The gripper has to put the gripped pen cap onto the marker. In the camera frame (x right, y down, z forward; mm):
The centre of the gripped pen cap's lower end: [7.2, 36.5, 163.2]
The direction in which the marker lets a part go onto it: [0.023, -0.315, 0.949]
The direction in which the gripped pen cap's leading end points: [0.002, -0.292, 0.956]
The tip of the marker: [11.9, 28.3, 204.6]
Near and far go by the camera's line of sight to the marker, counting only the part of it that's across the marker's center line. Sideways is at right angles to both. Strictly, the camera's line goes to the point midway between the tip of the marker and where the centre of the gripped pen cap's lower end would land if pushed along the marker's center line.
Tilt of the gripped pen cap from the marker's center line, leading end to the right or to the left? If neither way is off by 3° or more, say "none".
none

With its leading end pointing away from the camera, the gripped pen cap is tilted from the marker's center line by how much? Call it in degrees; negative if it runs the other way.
1.3

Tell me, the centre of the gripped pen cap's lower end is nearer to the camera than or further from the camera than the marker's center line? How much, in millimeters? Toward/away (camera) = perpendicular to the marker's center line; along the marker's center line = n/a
5.5 mm nearer

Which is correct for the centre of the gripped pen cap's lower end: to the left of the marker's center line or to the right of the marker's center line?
Left
